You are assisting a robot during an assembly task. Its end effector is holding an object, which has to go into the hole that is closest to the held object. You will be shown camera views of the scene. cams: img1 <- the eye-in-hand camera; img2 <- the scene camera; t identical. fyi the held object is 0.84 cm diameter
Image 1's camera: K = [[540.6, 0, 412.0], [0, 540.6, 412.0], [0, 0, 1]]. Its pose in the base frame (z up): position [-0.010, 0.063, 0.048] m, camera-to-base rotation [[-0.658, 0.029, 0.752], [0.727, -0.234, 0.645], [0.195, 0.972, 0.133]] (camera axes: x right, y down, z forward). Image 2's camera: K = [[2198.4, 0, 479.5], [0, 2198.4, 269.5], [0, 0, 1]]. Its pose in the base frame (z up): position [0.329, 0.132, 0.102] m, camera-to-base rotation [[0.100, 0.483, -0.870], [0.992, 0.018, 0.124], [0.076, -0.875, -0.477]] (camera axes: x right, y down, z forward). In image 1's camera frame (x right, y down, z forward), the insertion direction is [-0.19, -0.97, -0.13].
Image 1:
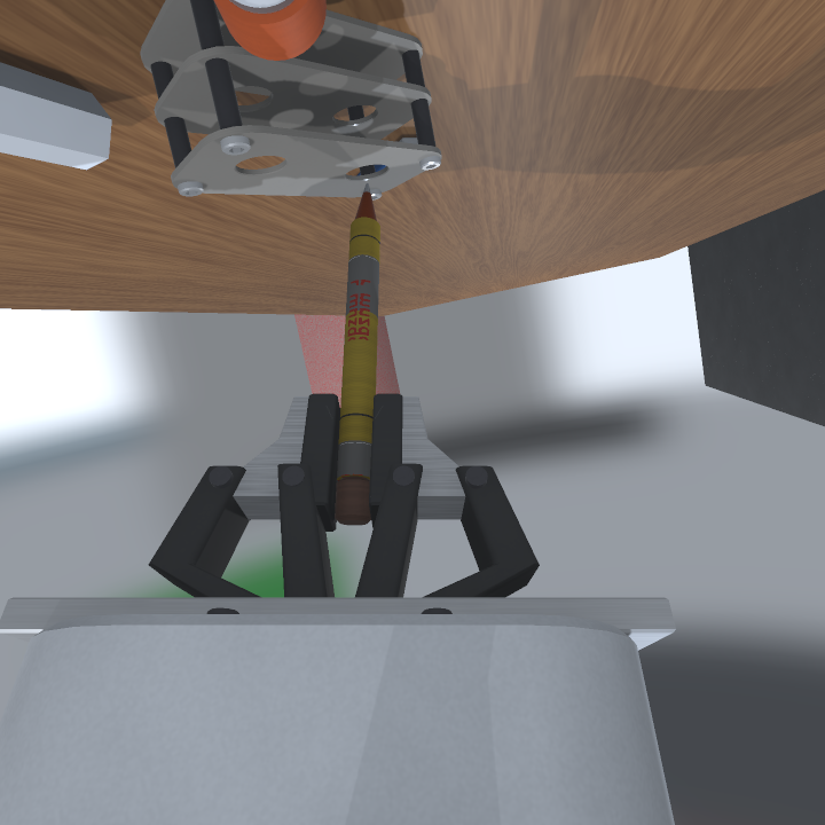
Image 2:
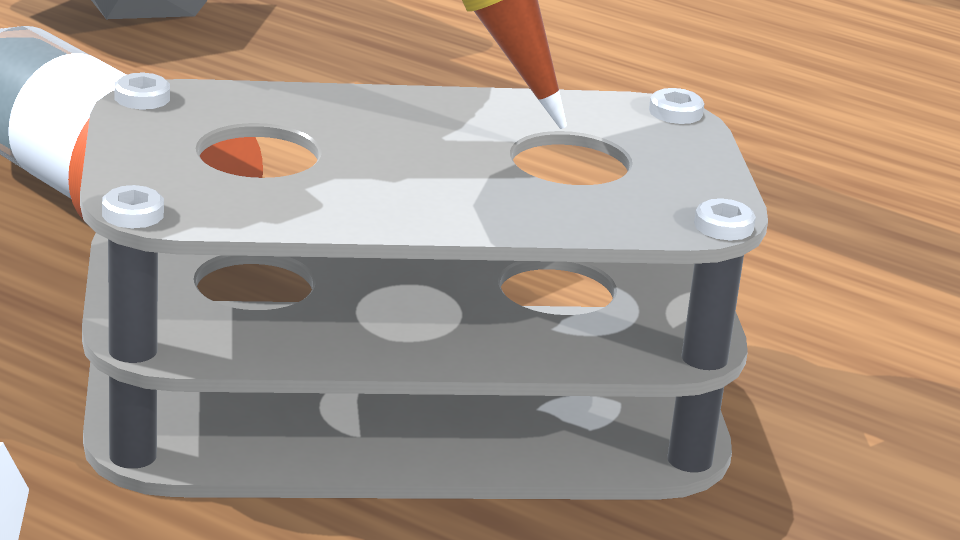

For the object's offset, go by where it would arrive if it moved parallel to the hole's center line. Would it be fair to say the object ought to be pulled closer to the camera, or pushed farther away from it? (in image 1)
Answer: pushed

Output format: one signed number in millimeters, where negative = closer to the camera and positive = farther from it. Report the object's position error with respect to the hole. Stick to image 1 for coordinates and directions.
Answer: -1.1

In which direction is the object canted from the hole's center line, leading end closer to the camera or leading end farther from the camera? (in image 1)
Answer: Farther

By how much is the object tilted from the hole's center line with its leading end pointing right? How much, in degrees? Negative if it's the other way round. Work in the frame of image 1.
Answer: +10

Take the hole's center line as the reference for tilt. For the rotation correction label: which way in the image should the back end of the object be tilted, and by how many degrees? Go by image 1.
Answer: Right, 10°

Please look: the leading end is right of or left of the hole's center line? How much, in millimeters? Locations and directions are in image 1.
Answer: Left, 0.5 mm
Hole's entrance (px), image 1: (366,173)
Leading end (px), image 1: (367,184)
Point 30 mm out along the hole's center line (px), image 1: (387,276)
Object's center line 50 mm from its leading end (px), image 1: (361,333)
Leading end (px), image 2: (563,127)
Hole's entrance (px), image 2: (571,157)
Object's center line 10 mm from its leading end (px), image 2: (525,44)
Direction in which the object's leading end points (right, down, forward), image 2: [0.42, 0.88, 0.24]
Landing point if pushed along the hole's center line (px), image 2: (560,155)
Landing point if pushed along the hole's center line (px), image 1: (364,172)

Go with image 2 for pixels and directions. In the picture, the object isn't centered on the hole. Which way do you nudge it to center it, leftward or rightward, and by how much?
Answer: Rightward, 1.2 mm
